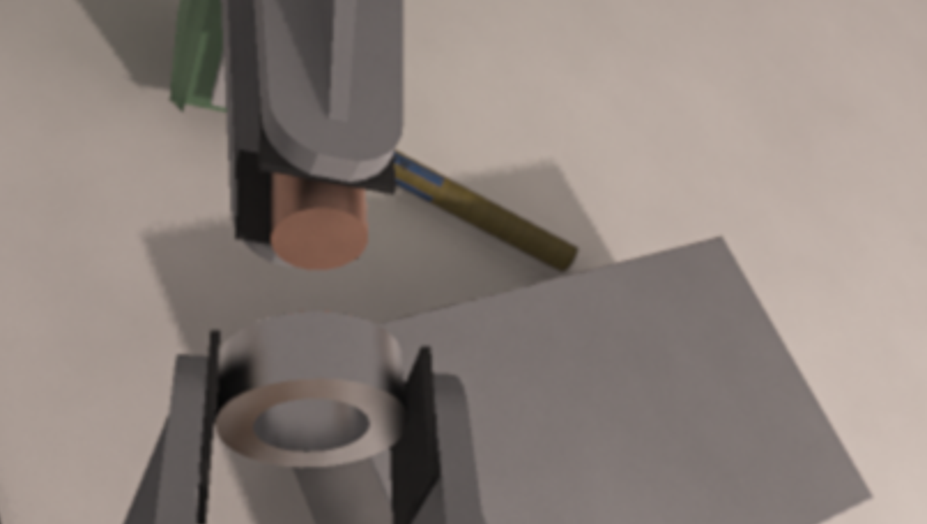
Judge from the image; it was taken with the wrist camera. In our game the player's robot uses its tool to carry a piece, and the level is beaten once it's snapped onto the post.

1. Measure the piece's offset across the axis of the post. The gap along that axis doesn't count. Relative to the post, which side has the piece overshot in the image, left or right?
Left

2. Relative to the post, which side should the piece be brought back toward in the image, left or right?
Right

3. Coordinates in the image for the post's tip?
(319, 240)

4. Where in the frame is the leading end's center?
(308, 362)

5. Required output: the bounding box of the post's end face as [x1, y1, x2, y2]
[271, 208, 368, 270]

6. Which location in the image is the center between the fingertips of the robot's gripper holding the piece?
(310, 378)

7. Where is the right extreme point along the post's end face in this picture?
(368, 239)

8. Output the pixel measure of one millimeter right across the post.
6.2

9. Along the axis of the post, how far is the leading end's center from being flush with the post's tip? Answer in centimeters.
2.2 cm

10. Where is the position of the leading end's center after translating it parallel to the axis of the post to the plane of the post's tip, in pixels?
(307, 245)
